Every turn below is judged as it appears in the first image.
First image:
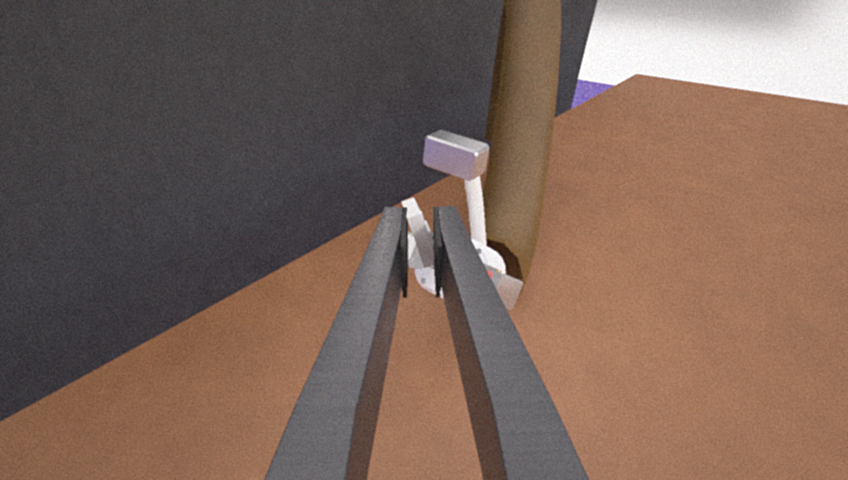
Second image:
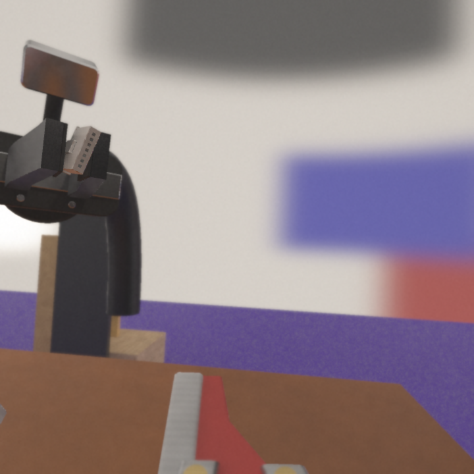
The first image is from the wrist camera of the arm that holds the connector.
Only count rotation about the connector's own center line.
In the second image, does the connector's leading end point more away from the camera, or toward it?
Toward
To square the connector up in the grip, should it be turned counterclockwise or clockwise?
Clockwise
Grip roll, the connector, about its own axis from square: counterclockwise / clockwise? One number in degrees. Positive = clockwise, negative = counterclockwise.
-16
